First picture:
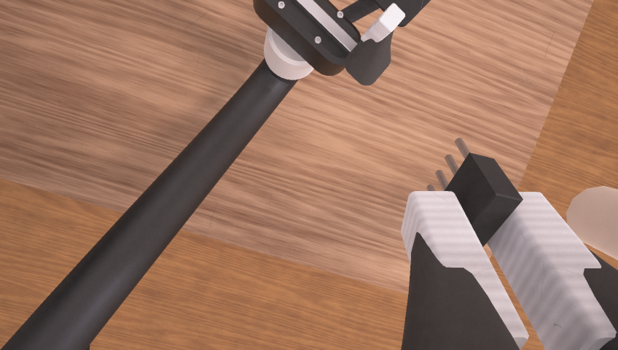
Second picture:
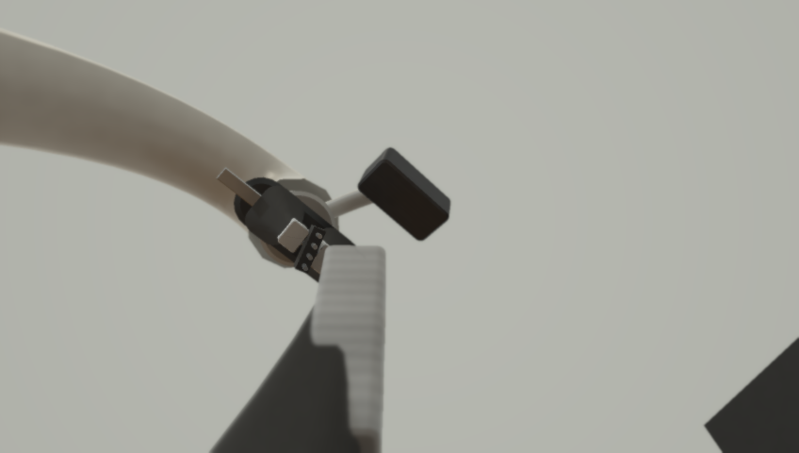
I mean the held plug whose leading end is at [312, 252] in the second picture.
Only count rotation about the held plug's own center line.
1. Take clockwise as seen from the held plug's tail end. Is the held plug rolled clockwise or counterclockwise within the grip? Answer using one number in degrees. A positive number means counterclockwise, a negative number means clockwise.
-15
